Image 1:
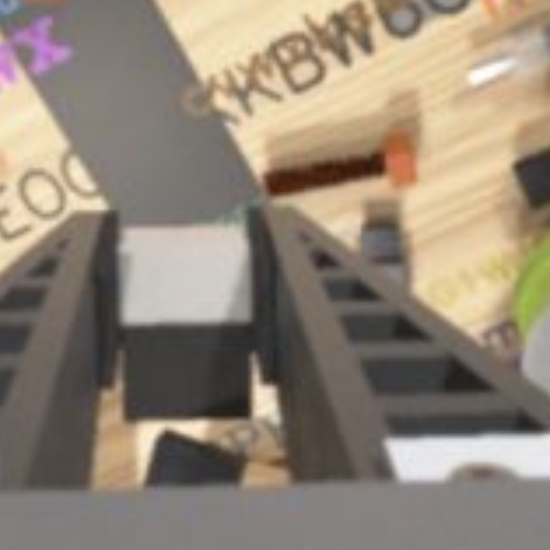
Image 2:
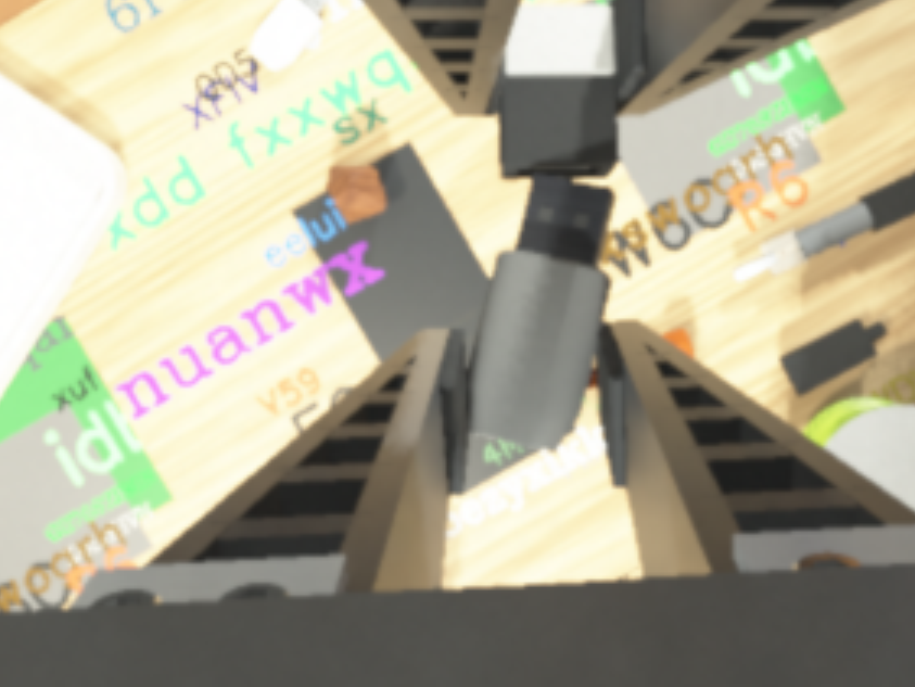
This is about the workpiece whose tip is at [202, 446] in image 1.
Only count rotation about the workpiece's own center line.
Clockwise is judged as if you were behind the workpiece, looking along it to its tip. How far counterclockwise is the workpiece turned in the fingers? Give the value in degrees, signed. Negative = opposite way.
+12.2
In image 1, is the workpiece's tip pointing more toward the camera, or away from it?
Toward
